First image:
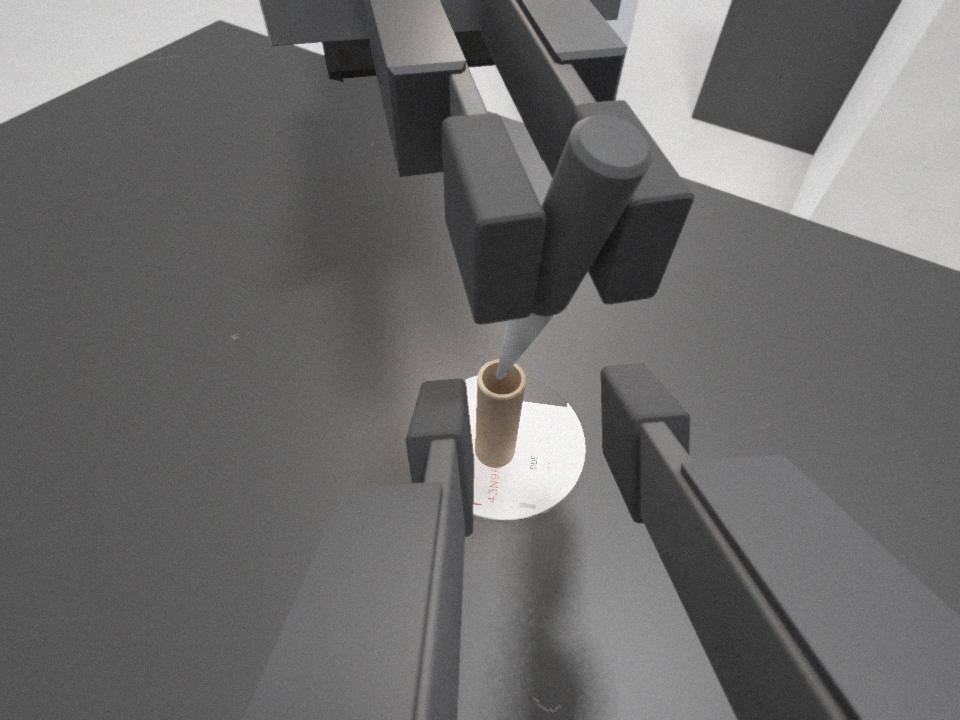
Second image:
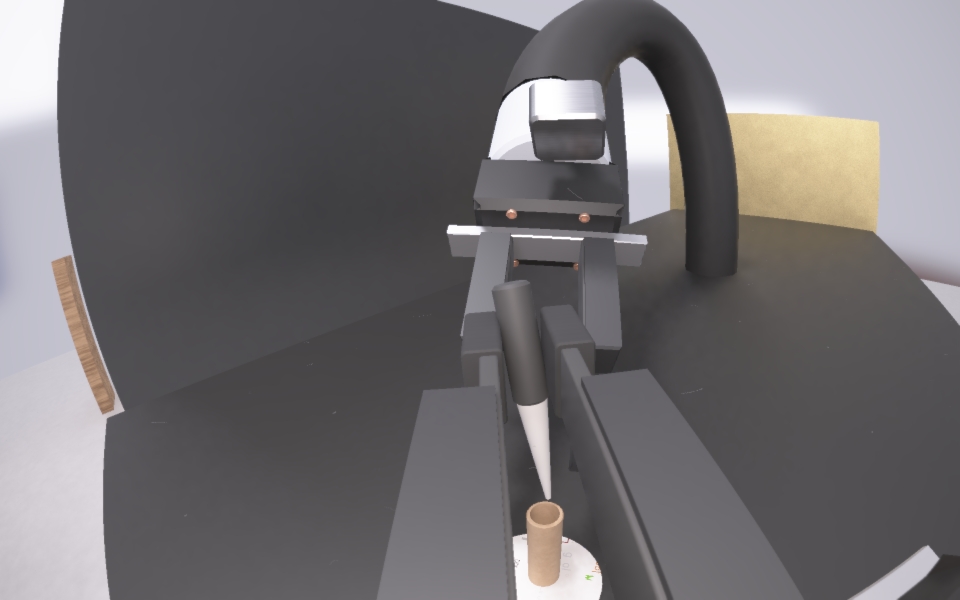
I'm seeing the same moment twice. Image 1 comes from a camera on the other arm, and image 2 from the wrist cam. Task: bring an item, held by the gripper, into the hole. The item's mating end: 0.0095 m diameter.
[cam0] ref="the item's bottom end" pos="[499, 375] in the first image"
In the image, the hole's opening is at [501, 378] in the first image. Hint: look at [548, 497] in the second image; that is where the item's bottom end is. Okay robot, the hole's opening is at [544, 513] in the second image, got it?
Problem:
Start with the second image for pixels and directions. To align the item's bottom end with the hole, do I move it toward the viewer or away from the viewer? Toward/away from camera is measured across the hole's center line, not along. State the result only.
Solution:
Toward
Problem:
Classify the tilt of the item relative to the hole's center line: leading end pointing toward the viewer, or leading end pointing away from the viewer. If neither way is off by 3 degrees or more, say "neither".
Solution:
Toward
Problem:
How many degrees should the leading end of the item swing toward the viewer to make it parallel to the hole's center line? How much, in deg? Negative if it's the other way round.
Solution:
-11
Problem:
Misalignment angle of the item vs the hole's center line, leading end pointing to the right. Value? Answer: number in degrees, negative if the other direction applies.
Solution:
8
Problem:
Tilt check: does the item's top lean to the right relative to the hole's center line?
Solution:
No
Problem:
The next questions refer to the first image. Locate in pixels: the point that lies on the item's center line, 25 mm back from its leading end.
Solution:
[524, 325]
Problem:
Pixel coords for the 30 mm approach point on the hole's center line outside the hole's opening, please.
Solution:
[509, 297]
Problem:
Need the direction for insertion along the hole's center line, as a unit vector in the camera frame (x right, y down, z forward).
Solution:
[-0.02, 0.60, 0.80]
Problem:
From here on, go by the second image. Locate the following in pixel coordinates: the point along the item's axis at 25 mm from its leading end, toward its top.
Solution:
[537, 434]
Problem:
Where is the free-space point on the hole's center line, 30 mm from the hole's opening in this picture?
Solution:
[544, 447]
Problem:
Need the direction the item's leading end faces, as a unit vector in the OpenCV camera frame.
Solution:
[0.20, 0.97, 0.11]
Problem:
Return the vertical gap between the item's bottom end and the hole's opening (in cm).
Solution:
0.52
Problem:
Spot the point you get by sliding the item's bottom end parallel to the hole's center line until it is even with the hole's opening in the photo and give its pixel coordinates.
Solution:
[548, 507]
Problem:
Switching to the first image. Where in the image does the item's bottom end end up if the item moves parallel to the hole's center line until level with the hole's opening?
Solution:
[498, 387]
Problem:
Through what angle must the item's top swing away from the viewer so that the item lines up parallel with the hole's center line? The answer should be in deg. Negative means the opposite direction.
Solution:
9
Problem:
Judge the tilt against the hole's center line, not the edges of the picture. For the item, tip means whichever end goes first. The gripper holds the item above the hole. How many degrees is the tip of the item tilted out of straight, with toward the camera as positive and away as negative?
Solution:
-9°
